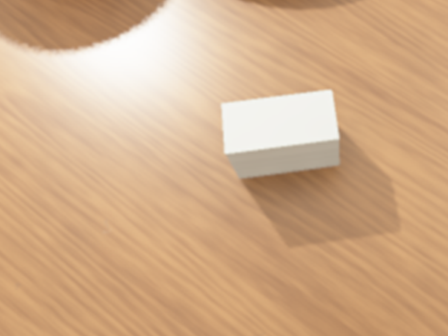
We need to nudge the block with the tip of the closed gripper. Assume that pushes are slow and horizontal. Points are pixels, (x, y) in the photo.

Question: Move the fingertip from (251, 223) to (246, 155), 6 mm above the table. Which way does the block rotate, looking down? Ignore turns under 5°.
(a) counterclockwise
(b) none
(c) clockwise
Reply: c
